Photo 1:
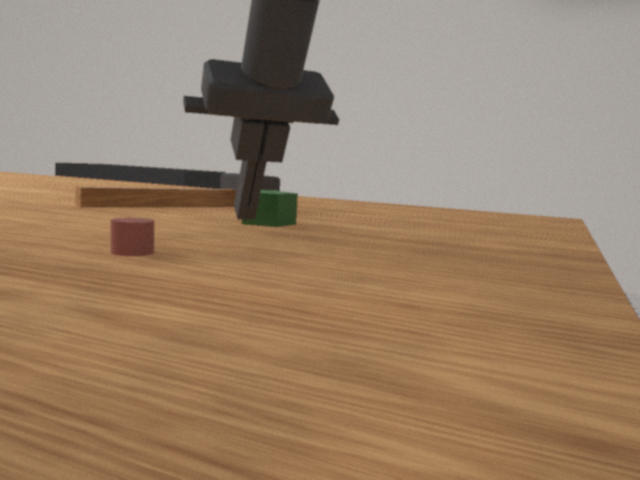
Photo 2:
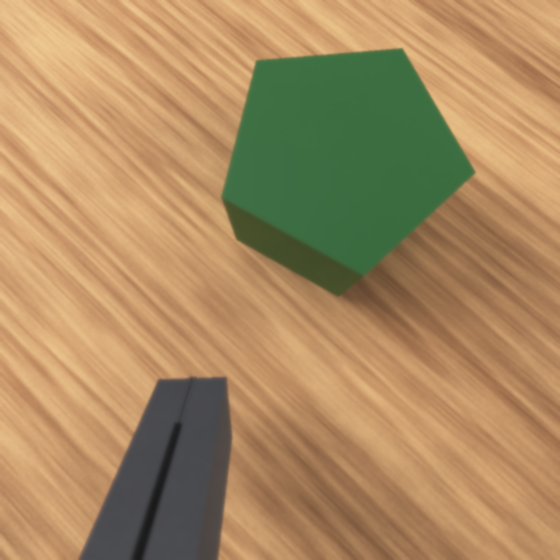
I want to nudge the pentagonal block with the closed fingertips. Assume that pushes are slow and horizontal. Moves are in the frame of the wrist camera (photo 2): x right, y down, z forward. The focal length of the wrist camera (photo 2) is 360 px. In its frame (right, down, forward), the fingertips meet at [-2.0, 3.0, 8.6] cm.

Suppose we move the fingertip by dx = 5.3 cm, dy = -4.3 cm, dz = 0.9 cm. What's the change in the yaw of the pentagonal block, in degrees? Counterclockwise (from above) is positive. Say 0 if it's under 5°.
45

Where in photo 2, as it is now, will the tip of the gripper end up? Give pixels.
[406, 233]

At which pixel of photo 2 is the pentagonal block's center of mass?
[333, 178]
